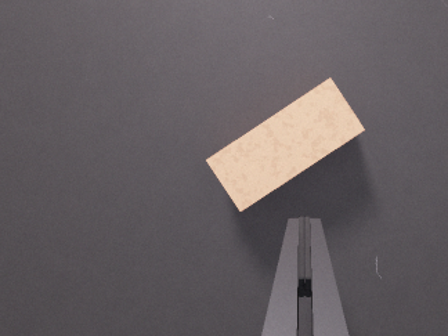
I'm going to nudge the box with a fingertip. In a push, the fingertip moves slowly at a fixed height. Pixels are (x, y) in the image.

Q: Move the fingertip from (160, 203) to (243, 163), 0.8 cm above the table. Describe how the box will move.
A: It slides along with almost no turn.
